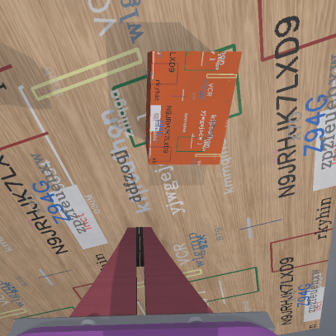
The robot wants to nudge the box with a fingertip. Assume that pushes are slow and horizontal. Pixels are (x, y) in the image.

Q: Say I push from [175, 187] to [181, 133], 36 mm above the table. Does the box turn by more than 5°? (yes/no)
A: no
